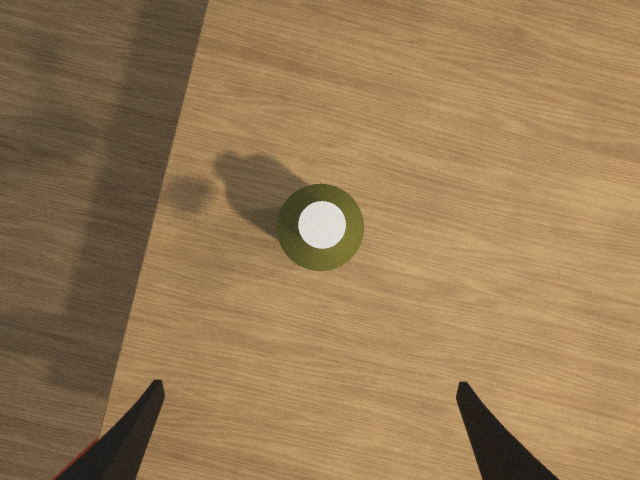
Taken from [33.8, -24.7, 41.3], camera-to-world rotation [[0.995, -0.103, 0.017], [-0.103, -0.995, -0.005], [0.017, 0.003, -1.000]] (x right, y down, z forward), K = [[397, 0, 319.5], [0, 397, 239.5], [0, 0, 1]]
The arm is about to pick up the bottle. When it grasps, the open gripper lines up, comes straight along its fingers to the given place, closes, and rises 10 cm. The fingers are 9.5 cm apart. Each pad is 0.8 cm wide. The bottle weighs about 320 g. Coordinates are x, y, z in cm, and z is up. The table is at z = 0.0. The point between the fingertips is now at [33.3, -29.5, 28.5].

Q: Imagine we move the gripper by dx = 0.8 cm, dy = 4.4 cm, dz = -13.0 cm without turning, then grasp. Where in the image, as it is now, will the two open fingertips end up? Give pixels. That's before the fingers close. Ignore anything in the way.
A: [243, 243] and [390, 245]

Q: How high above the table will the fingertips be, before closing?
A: 15.5 cm

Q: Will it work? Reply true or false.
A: false

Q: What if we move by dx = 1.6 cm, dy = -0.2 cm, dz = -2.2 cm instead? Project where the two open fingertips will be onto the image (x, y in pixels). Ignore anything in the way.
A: [229, 366] and [479, 367]

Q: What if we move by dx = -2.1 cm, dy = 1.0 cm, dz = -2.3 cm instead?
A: [127, 344] and [378, 346]

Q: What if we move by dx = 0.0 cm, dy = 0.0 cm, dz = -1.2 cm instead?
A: [177, 374] and [446, 376]

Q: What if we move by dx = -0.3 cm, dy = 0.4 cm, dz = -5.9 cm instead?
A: [204, 332] and [405, 334]

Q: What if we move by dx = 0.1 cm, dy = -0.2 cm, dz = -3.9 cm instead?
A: [201, 356] and [427, 357]

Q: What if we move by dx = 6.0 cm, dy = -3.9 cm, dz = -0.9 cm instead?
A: [359, 470] and [629, 471]
